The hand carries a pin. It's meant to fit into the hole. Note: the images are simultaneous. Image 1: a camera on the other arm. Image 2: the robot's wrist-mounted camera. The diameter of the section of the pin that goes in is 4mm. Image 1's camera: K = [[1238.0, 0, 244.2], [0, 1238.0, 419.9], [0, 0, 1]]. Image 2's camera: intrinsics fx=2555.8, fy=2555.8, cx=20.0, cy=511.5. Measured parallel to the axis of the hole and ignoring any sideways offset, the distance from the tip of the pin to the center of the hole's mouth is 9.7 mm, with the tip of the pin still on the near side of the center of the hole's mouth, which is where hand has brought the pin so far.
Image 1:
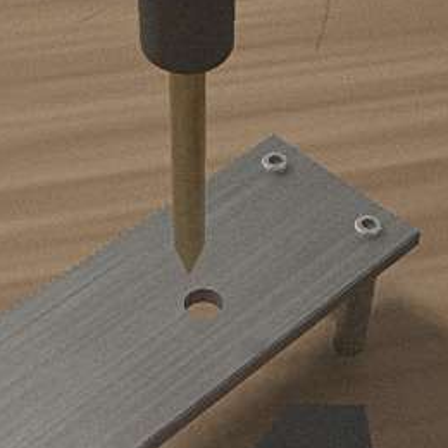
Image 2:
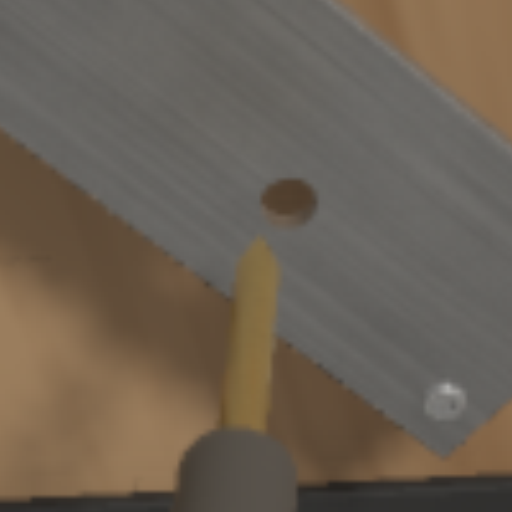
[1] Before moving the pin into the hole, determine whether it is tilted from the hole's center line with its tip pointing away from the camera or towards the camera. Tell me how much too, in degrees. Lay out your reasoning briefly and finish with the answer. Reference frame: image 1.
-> If it were straight, the pin would be seen about 43° from end-on
It's seen about 37° from end-on
Its rear end leans 43 - 37 = 6° towards the camera, so its tip points away from the camera
So: 6° away
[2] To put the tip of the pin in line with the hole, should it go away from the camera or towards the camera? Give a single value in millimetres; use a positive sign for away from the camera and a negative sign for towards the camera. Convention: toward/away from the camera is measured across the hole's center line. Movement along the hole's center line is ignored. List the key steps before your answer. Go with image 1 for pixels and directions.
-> Image 1: tip at (189, 271), hole at (203, 303)
Image 2: tip at (260, 238), hole at (288, 203)
Let g be the gap along the axis, d the offset away from image 1's camera, and s the offset to the right in image 1
s ≈ -2.0 mm
In image 1 it looks 4.1 mm out along the axis: 0.67 g + 0.75 d + 0.01 s = 4.1
In image 2 it looks -3.0 mm across the axis (right is positive): 1.0 d - 0.09 s = -3.0
Solving: g = 9.7 mm, d = -3.2 mm
So: 3.2
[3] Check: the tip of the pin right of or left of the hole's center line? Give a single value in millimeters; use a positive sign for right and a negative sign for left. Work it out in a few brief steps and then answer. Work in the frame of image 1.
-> Tip at (189, 271), hole at (203, 303)
Gap along the axis ≈ 9.7 mm
Pushed straight in, it lands at (189, 321)
Its miss has a component of 14.5 px left
Scale that way ≈ 7.35 px/mm
Offset = 14.5 / 7.35 = 2.0 mm
So: -2.0
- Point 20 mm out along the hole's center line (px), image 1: (205, 195)
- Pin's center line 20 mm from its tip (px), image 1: (188, 166)
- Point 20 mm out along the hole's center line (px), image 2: (304, 310)
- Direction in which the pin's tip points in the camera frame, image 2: [0.12, -0.58, 0.81]
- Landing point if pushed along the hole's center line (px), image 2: (253, 188)
